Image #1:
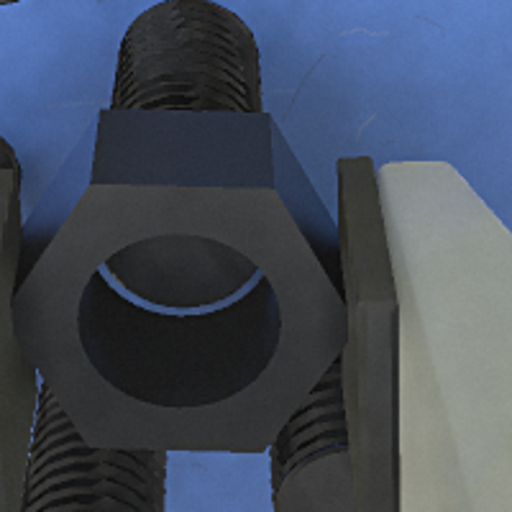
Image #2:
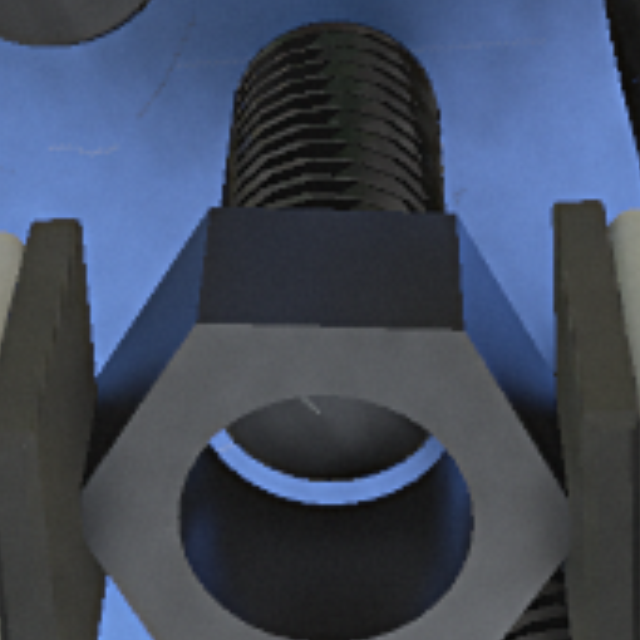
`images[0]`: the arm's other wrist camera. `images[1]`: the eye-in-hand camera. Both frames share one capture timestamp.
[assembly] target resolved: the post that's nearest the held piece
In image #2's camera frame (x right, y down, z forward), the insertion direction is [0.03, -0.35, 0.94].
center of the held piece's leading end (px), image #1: [181, 235]
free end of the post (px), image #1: [181, 238]
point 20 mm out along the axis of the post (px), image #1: [175, 424]
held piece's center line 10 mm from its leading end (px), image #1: [179, 320]
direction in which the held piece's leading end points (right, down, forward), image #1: [0.03, -0.35, 0.94]
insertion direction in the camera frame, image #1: [0.03, -0.35, 0.94]
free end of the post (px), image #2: [329, 382]
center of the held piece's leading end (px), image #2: [329, 389]
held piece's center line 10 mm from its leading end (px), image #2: [325, 519]
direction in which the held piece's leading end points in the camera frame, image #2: [0.03, -0.35, 0.94]
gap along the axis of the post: 0 mm
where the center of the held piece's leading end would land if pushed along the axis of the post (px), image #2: [329, 387]
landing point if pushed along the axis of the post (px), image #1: [181, 234]
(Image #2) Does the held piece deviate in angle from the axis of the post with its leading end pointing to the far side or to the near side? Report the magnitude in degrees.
0°
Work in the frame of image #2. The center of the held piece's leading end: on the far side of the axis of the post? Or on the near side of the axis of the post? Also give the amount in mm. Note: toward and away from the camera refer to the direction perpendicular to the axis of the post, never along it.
0 mm
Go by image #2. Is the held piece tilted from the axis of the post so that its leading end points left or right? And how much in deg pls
0°
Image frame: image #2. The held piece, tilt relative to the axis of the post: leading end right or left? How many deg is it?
0°
